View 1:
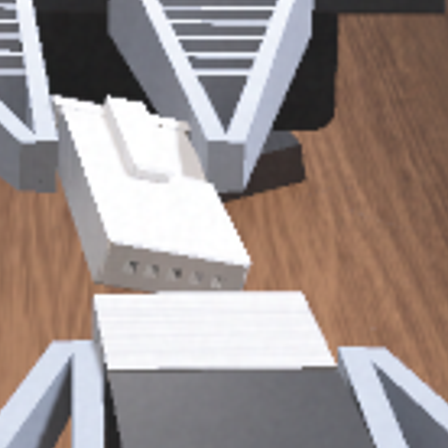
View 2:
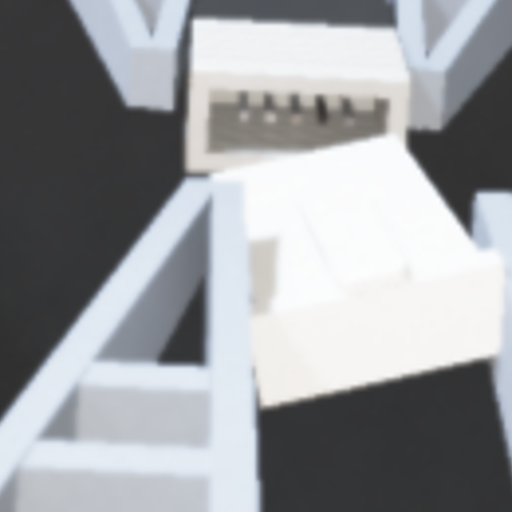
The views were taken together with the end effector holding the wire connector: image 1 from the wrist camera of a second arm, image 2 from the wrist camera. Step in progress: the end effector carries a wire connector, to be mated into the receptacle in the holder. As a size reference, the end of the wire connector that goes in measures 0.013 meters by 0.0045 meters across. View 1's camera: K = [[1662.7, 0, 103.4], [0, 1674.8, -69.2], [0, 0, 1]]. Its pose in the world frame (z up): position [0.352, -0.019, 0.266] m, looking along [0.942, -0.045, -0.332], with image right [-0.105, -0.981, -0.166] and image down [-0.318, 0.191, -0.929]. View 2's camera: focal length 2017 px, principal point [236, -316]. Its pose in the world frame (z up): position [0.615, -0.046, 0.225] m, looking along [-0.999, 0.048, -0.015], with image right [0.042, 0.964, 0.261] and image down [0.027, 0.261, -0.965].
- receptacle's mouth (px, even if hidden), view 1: [195, 340]
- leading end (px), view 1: [174, 274]
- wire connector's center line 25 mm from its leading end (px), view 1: [121, 147]
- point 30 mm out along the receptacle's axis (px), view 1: [152, 199]
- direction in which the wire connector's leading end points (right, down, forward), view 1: [0.17, 0.31, -0.94]
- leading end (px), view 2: [308, 185]
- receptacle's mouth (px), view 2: [297, 125]
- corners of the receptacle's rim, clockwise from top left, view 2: [209, 88], [390, 98], [385, 162], [205, 153]
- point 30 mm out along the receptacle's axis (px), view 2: [318, 301]
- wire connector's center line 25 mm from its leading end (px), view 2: [371, 310]
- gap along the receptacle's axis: 12.1 mm
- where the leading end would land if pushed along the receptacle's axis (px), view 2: [300, 123]
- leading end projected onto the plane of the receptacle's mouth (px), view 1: [193, 338]
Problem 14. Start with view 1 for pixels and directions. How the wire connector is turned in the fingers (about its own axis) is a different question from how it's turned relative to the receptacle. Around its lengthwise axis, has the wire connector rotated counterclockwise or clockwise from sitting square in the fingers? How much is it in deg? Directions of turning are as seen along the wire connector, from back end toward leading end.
counterclockwise, 14 deg
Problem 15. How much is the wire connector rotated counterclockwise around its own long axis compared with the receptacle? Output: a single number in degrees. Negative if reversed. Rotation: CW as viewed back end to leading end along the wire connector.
14
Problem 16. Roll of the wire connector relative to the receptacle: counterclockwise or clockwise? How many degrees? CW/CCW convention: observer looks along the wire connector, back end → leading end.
counterclockwise, 14 deg
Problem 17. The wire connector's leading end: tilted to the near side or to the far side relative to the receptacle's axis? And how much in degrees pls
far side, 7 deg
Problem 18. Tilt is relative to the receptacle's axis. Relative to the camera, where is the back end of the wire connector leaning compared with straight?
Toward the camera
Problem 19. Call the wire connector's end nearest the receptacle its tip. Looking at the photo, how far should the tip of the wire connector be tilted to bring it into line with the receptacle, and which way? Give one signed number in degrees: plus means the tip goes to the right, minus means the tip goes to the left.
-3°
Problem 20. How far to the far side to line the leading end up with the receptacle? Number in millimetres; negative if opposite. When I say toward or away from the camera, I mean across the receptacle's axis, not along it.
0.2
